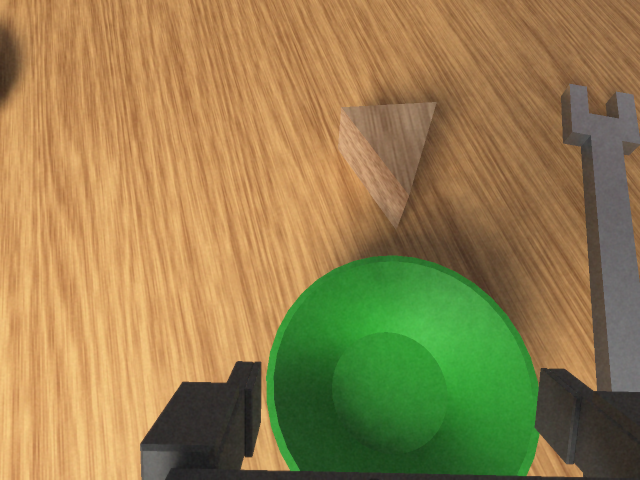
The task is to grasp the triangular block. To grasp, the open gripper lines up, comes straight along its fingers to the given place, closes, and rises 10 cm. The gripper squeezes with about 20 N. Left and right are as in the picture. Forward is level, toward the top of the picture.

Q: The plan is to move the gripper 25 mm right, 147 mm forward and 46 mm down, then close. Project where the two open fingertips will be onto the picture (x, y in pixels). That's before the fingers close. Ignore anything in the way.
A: [326, 147] and [485, 151]

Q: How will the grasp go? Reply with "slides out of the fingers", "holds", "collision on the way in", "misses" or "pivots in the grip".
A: slides out of the fingers
